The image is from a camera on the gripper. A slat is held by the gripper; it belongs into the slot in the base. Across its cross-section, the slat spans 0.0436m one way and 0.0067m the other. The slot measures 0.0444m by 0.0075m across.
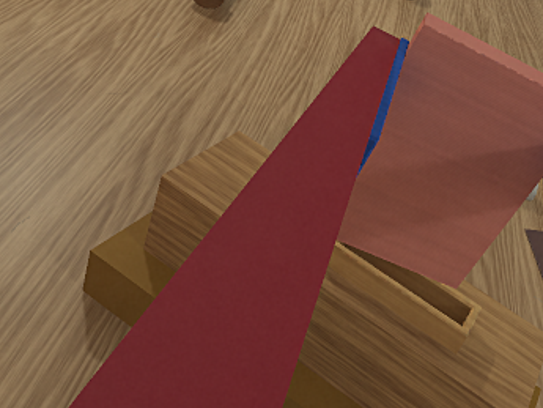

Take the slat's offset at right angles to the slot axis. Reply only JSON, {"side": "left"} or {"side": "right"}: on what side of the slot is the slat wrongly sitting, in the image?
{"side": "left"}
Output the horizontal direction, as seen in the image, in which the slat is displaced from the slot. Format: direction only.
left
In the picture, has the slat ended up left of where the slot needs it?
Yes
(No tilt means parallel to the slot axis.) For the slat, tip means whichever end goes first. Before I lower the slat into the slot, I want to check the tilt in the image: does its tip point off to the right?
No
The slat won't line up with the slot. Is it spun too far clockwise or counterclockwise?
It's spun 21° too far counterclockwise.
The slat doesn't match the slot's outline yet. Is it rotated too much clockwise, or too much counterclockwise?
It's rotated too much counterclockwise.
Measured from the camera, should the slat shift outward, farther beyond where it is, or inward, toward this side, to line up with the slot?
Outward
